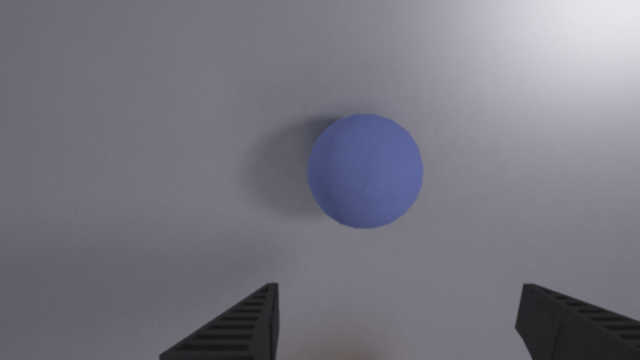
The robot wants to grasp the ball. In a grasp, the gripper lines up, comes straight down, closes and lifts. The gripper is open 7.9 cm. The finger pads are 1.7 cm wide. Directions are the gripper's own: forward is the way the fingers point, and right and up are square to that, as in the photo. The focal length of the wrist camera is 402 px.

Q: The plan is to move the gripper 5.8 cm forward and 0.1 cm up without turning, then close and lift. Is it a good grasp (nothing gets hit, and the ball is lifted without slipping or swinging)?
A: No.

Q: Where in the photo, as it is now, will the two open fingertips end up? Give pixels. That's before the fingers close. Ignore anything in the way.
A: [289, 226] and [458, 227]

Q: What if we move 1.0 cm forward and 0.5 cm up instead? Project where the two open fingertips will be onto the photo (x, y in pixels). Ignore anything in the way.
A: [281, 275] and [508, 276]

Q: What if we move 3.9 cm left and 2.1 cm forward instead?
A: [178, 270] and [388, 271]

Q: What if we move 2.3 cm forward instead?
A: [284, 269] and [490, 269]

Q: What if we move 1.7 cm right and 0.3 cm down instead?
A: [332, 312] and [569, 312]

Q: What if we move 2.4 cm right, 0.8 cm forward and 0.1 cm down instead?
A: [348, 294] and [572, 294]

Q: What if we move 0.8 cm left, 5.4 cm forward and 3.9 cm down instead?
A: [274, 305] and [436, 305]

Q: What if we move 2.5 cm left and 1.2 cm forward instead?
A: [211, 285] and [433, 286]
